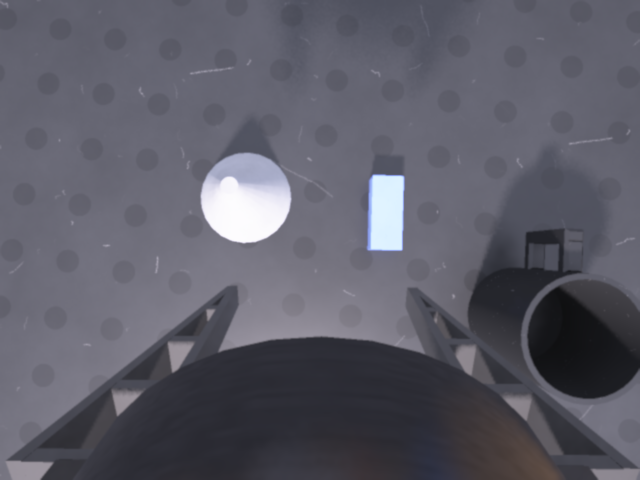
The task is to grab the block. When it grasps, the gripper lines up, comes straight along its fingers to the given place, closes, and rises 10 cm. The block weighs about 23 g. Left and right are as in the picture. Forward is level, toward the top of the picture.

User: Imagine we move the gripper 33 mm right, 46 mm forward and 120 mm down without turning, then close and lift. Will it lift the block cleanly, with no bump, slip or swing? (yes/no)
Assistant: yes

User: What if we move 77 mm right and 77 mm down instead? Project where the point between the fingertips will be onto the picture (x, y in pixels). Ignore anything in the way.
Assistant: (438, 281)

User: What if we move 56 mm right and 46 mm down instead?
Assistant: (420, 286)

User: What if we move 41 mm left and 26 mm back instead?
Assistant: (229, 355)

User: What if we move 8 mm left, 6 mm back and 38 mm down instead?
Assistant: (306, 297)

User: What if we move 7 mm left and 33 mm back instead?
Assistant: (307, 371)

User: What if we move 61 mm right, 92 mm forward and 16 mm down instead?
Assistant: (446, 104)

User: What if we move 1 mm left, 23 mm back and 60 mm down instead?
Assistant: (321, 321)

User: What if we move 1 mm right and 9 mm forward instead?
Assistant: (324, 276)
